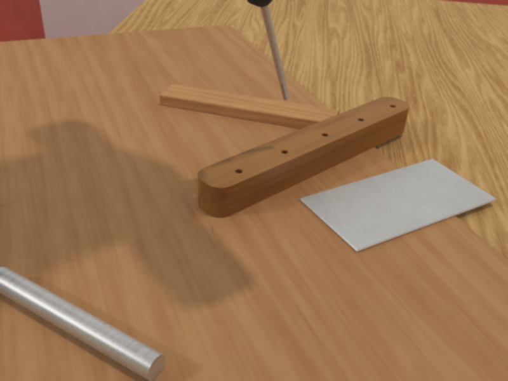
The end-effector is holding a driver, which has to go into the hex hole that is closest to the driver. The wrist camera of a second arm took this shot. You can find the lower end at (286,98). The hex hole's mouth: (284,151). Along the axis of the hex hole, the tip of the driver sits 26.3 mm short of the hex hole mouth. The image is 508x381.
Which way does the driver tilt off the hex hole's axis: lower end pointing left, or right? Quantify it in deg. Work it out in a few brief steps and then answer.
Lower end at (286,98)
30 mm back along its center line: (273,42)
If it were straight, that would be at (292,32)
The difference has a component of 17.9 px left
At about 2.41 px/mm, that's 17.9 / 2.41 = 7.4 mm
Its tail end leans asin(7.4 / 30) = 14° that way, so its lower end points right
Final answer: Right, 14°
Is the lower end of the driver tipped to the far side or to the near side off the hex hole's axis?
Far side
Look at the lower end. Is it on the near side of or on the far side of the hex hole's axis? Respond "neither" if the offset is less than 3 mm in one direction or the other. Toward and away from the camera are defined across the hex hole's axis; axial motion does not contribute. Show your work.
Lower end at (286,98), hex hole at (284,151)
Gap along the axis ≈ 26.3 mm
Pushed straight in, it lands at (282,149)
Its miss has a component of 2.0 px to the far side
Scale that way ≈ 1.03 px/mm
Offset = 2.0 / 1.03 = 1.9 mm
Final answer: neither
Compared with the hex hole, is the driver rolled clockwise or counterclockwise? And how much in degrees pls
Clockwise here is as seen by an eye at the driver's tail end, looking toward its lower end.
Hard to tell from this view: somewhere between 14° clockwise and 52° counterclockwise. I'd look again from closer, or from another side.
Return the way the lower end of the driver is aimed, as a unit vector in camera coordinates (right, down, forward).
[0.23, 0.65, 0.73]
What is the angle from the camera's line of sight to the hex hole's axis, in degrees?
61°
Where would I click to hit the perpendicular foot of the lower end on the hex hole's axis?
(289,100)
